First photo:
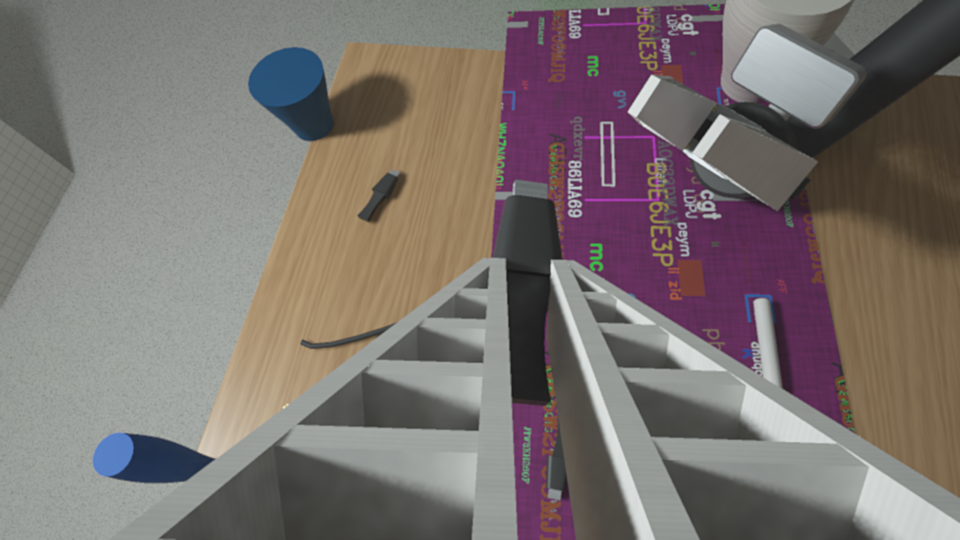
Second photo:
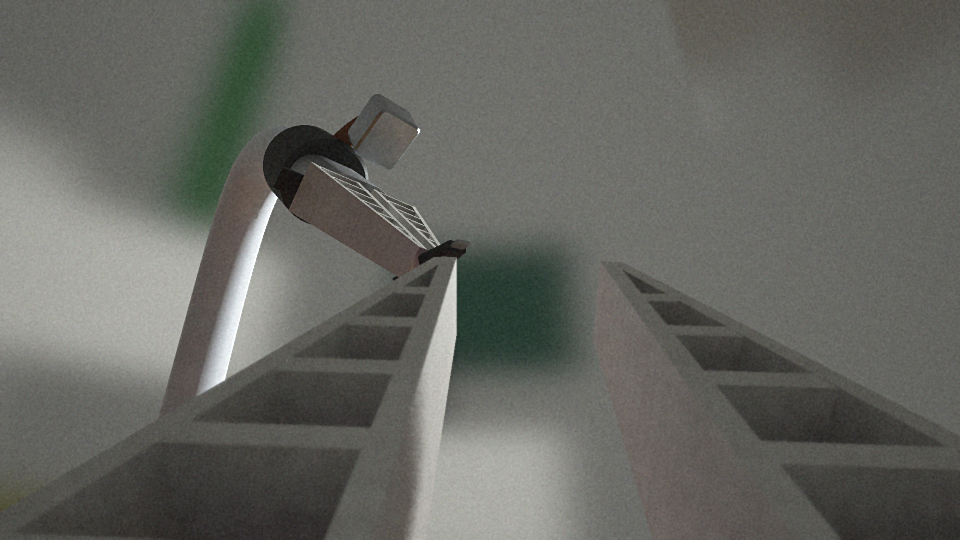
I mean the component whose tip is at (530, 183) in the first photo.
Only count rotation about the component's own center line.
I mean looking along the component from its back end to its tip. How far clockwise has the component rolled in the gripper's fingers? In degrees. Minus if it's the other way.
9

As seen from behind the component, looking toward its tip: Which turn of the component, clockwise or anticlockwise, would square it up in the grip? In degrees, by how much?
9° anticlockwise
